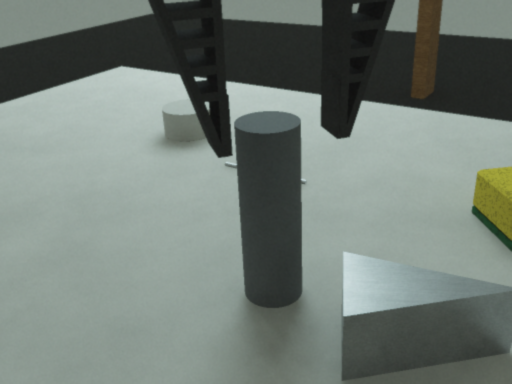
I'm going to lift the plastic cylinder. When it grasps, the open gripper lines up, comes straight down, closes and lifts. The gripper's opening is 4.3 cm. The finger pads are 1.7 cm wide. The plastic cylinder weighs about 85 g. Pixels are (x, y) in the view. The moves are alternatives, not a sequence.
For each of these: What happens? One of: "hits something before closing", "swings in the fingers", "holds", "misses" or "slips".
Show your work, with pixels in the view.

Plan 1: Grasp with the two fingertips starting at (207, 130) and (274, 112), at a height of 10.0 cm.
Way in: clear.
The fingers overlap it by 0.4 cm from their tips.
They meet a corner or a slope.
That's too steep for friction to hold.
Answer: slips

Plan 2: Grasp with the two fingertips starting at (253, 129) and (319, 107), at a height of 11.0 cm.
Way in: clear.
Between the pads: nothing. They close 0.6 cm short of it.
Answer: misses

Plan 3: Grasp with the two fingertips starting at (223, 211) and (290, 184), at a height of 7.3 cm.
Way in: a finger hits the plastic cylinder at (294, 127).
Answer: hits something before closing

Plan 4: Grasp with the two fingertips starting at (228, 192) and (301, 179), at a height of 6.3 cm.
Way in: clear.
The fingers overlap it by 4.1 cm from their tips.
Width at the pads: 3.3 cm
Once gripped, the pads press on it about 10° from head-on.
Weight: about 85 g
Center of mass: (270, 212), 1.1 cm horizontally from the middle of where it's gripped
The pads can hold that.
Answer: holds

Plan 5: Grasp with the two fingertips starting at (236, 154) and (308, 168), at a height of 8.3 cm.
Way in: clear.
The fingers overlap it by 2.2 cm from their tips.
Width at the pads: 3.3 cm
Once gripped, the pads press on it head-on.
Weight: about 85 g
Center of mass: (270, 212), 0.0 cm horizontally from the middle of where it's gripped
The pads can hold that.
Answer: holds
